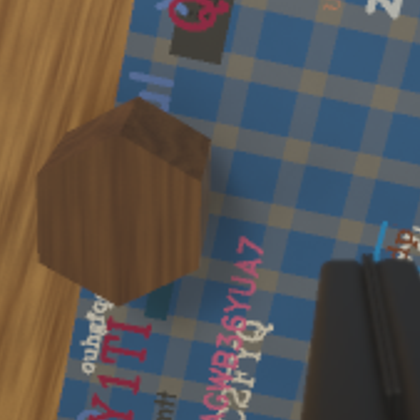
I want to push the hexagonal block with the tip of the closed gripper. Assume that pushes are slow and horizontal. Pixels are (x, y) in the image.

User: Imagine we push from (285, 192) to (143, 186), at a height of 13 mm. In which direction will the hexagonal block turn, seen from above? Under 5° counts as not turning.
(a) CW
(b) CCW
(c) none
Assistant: c
